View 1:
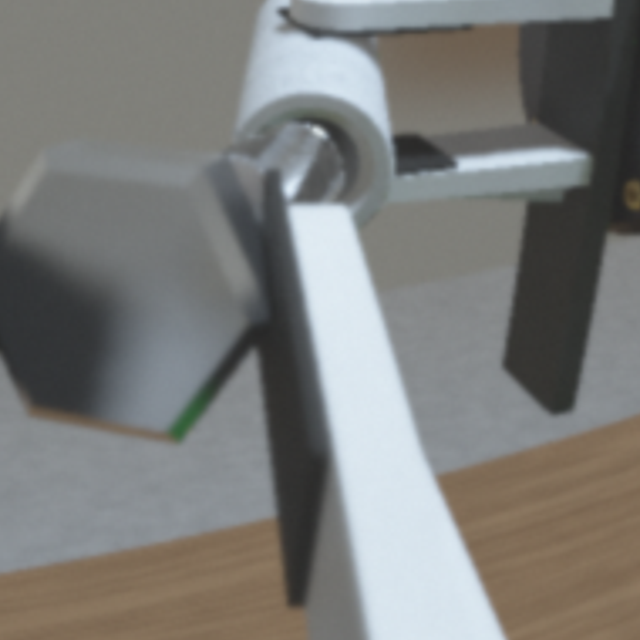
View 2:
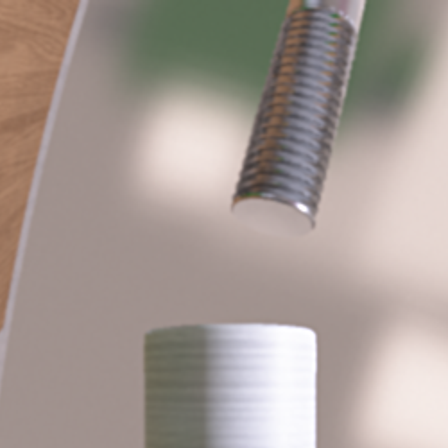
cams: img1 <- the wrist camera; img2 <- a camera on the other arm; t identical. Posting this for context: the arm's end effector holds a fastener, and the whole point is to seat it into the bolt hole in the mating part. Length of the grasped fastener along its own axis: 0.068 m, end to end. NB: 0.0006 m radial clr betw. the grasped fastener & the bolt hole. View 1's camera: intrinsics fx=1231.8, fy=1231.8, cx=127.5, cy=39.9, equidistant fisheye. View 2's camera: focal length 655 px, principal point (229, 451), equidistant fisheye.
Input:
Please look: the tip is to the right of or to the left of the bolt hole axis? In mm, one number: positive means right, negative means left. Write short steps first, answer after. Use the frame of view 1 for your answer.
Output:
Tip at (295, 172), bolt hole at (310, 169)
Gap along the axis ≈ 15.6 mm
Pushed straight in, it lands at (297, 127)
Its miss has a component of 14.2 px left
Scale that way ≈ 7.7 px/mm
Offset = 14.2 / 7.7 = 1.8 mm
So: -1.8
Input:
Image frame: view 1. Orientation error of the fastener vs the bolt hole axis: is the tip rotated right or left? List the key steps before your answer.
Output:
Tip at (295, 172)
50 mm back along its center line: (179, 252)
If it were straight, that would be at (278, 403)
The difference has a component of 105.8 px left
At about 12.67 px/mm, that's 105.8 / 12.67 = 8.4 mm
Its rear end leans asin(8.4 / 50) = 10° that way, so its tip points right
So: Right
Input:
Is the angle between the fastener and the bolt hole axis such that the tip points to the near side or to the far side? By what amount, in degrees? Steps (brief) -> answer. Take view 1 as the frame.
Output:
Tip at (295, 172)
50 mm back along its center line: (179, 252)
If it were straight, that would be at (278, 403)
The difference has a component of 132.1 px to the near side
At about 10.99 px/mm, that's 132.1 / 10.99 = 12.0 mm
Its rear end leans asin(12.0 / 50) = 14° that way, so its tip points to the far side
So: 14 degrees to the far side
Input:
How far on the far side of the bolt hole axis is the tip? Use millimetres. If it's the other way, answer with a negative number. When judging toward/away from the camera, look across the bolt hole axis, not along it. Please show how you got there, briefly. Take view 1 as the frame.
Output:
View 1: tip at (295, 172), bolt hole at (310, 169)
View 2: tip at (271, 218), bolt hole at (229, 332)
Let g be the gap along the axis, d the offset away from view 1's camera, and s the offset to the right in view 1
s ≈ -1.8 mm
In view 1 it looks 0.4 mm out along the axis: 0.37 g + 0.93 d + 0.01 s = 0.4
In view 2 it looks 15.4 mm out along the axis: 1.0 g + 0.09 s = 15.4
Solving: g = 15.6 mm, d = -5.7 mm
So: -5.7
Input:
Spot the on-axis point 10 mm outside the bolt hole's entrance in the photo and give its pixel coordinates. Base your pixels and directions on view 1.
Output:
(309, 199)
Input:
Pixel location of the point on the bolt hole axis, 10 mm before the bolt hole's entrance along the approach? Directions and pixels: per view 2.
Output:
(229, 256)
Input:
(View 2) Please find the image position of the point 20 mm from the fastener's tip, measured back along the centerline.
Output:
(301, 103)
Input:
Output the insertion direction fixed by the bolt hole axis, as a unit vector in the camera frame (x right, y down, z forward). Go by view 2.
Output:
[0.00, 1.00, 0.09]
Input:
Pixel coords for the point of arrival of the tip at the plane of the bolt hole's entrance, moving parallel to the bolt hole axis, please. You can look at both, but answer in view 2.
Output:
(272, 333)
